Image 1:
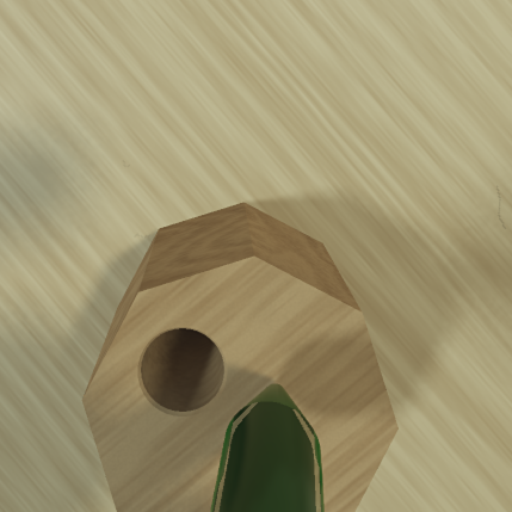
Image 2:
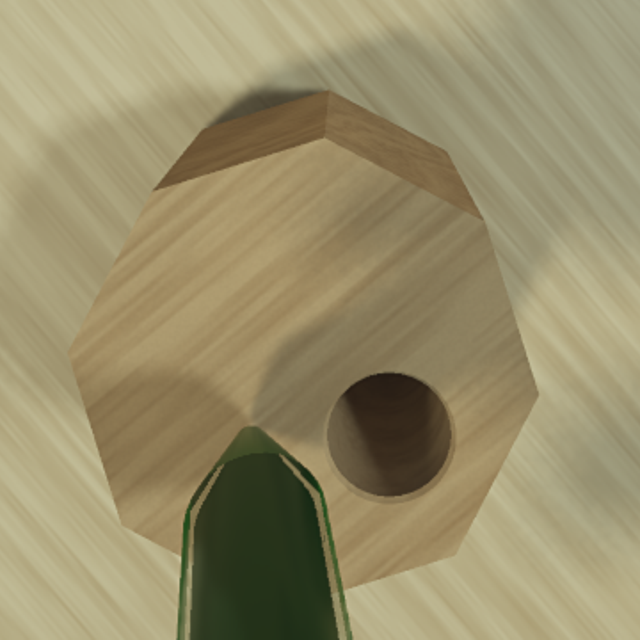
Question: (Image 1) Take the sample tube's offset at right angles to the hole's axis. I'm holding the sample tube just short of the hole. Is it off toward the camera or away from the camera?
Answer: It's off away from the camera.

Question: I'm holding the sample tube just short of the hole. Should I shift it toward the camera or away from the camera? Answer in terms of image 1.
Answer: I should shift it toward the camera.

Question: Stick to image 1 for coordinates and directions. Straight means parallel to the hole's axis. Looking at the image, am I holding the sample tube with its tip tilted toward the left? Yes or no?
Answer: No

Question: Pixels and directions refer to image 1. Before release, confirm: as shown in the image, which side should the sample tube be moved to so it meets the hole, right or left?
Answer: Left

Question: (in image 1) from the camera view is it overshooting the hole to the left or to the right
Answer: to the right
